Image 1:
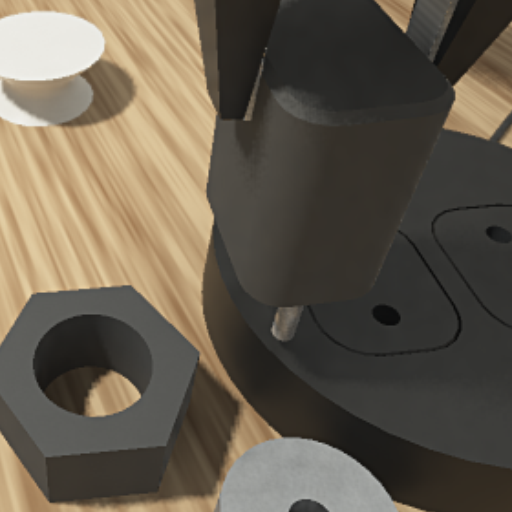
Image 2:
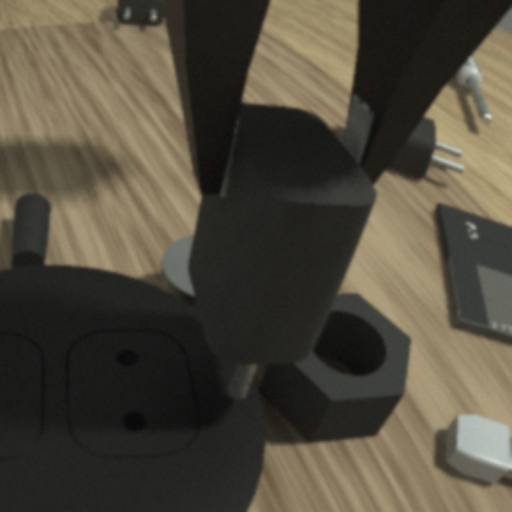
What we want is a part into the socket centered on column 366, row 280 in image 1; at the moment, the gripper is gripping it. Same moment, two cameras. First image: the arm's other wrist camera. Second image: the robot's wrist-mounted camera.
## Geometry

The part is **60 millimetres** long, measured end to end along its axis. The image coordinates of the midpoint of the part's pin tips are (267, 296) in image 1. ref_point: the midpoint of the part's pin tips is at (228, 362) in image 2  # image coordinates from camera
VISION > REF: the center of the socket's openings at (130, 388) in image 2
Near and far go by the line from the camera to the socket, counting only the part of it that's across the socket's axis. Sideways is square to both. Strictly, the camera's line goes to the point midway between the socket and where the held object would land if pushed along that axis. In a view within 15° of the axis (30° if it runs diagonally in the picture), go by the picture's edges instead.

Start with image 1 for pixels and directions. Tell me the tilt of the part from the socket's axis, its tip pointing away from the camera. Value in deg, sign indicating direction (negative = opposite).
2
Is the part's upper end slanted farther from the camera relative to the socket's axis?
No
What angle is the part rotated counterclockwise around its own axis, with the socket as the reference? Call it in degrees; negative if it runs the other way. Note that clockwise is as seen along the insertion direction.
0
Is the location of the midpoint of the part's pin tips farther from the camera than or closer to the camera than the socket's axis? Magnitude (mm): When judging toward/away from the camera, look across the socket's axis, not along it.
Closer, 18 mm
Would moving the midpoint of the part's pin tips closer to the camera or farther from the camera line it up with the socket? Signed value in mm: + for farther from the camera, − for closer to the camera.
18
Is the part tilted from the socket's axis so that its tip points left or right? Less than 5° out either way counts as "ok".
ok
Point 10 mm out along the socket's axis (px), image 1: (380, 249)
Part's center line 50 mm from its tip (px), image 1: (319, 98)
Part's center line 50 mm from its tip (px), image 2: (282, 189)
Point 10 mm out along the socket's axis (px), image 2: (134, 361)
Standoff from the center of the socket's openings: 3 mm
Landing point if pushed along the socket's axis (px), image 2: (226, 370)
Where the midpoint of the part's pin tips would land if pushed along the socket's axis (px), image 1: (264, 306)
